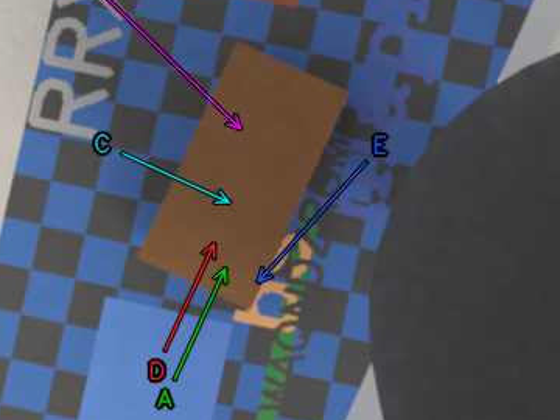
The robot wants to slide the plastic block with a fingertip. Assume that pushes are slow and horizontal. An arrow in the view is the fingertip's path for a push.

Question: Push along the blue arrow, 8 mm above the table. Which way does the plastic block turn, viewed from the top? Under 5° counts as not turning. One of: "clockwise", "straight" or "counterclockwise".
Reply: clockwise
